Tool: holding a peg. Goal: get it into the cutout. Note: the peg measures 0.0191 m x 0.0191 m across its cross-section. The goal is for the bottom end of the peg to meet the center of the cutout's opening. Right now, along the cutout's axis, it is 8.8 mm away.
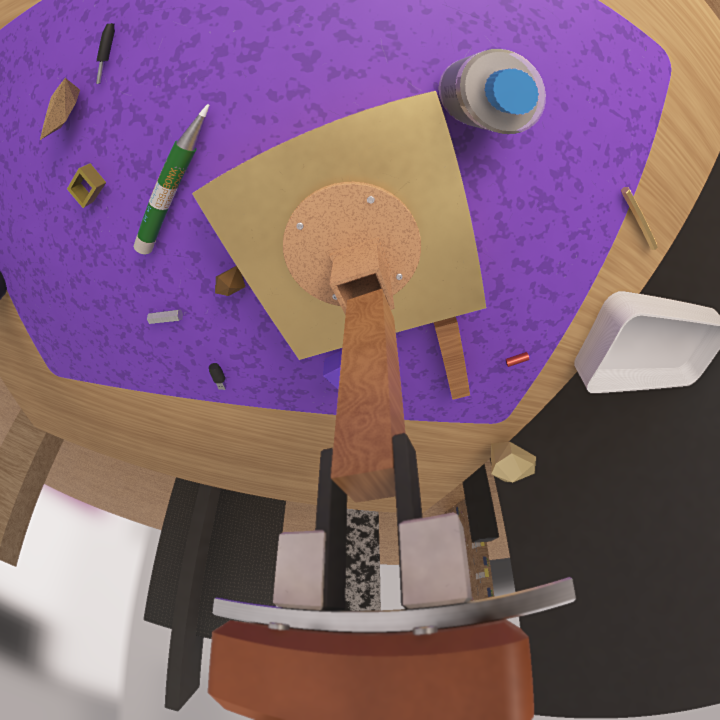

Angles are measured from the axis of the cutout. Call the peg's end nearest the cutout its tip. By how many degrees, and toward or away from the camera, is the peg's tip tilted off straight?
3 degrees, away from the camera.

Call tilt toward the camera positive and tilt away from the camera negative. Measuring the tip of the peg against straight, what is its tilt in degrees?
-3°

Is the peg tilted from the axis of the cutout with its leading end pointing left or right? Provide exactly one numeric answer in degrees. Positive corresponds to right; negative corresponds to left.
+1

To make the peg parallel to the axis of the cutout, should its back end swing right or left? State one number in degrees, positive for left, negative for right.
-1

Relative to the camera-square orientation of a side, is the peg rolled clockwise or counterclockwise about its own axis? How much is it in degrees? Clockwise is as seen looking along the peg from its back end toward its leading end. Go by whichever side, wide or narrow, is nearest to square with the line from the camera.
Counterclockwise, 20 degrees

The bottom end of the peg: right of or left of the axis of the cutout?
Right

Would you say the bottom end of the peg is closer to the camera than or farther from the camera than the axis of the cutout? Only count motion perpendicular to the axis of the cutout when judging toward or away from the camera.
Farther
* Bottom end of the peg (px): (371, 309)
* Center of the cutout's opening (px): (363, 296)
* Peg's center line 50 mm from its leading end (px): (371, 375)
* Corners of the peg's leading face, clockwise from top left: (347, 300), (382, 288), (393, 317), (360, 328)
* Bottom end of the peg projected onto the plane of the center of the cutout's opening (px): (370, 299)
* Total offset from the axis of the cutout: 0.0046 m
